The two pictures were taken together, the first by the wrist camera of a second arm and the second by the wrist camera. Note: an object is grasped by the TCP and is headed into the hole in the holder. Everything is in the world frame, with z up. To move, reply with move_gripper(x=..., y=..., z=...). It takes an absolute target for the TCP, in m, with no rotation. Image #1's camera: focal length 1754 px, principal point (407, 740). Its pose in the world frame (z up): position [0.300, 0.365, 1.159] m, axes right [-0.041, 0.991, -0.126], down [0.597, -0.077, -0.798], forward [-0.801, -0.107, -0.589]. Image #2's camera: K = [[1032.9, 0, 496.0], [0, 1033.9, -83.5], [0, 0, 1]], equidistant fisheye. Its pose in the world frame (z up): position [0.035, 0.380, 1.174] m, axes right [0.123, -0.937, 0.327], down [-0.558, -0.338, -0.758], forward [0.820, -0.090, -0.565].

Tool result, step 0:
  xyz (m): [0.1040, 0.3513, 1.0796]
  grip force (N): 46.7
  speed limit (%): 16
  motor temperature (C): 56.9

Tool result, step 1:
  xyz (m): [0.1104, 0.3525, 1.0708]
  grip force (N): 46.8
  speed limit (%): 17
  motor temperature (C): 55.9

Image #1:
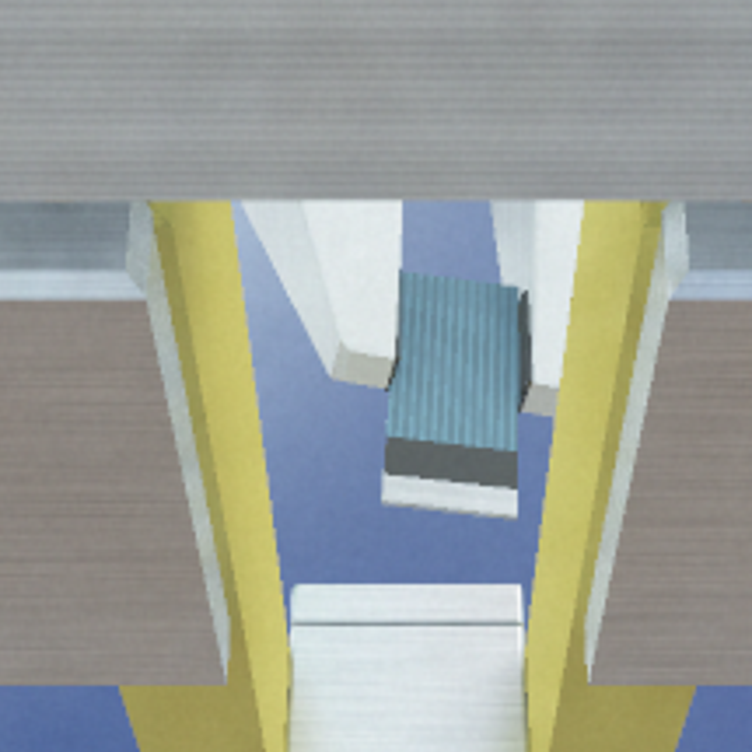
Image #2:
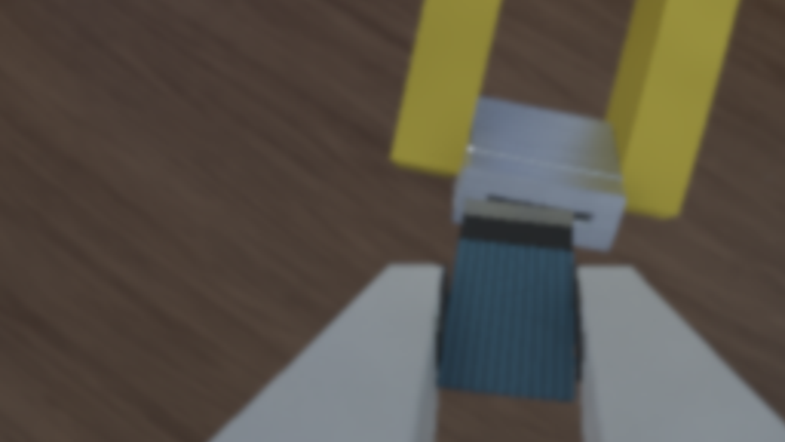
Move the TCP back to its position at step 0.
move_gripper(x=0.1040, y=0.3513, z=1.0796)
